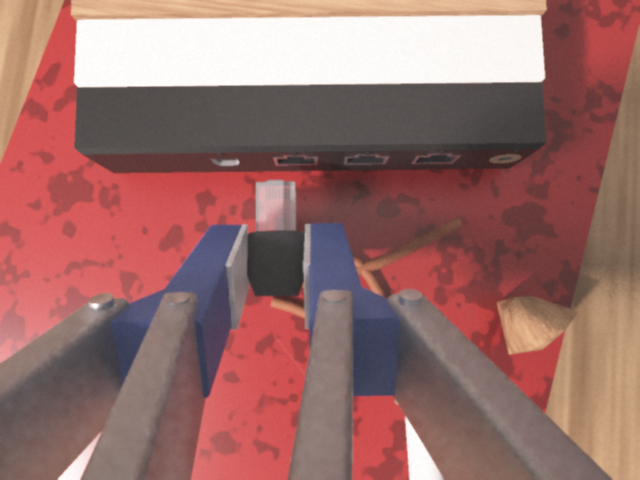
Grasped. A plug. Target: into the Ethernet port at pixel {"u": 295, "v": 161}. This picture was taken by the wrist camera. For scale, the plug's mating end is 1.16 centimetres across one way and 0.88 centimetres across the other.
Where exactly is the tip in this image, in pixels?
(276,184)
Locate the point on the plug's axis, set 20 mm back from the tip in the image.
(276,249)
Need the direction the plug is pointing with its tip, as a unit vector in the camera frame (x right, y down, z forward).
[-0.01, -0.99, 0.11]
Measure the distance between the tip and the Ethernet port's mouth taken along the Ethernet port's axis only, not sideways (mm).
9
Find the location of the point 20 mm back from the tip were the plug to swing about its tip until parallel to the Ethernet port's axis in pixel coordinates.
(276,249)
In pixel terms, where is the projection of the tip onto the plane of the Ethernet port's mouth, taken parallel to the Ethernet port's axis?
(276,154)
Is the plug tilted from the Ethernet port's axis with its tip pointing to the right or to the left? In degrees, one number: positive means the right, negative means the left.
0
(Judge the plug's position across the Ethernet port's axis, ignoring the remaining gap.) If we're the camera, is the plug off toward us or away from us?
toward us
